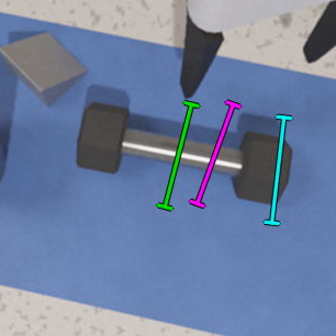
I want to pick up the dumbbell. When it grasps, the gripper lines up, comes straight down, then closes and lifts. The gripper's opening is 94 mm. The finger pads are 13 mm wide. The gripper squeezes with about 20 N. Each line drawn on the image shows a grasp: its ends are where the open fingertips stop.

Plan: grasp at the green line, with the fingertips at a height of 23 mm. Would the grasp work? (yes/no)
yes
